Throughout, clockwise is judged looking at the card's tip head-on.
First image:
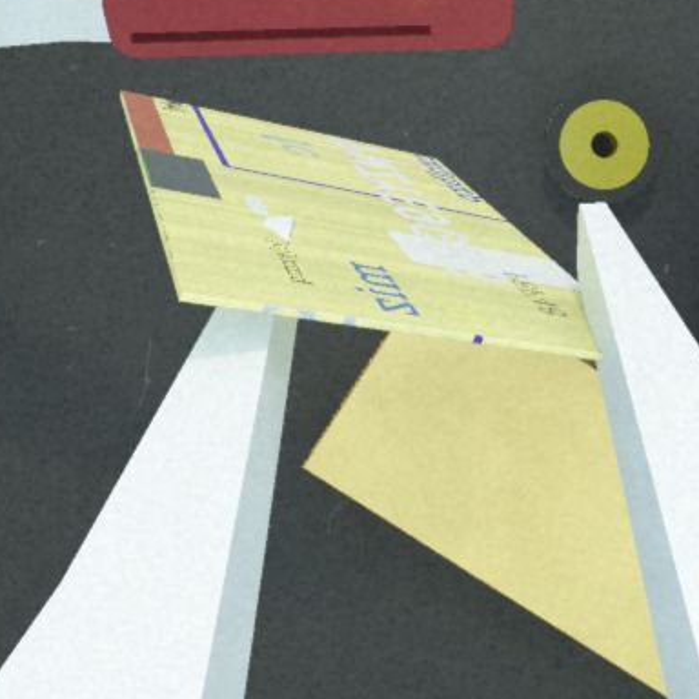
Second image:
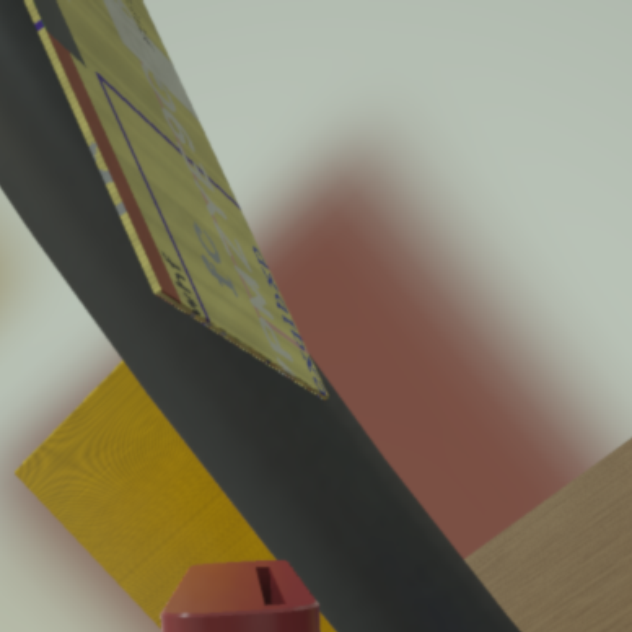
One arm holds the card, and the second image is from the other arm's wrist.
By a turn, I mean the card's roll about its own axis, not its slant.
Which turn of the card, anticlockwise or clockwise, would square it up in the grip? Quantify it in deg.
19 degrees clockwise

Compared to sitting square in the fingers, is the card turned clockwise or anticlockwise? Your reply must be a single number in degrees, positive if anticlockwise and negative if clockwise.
19
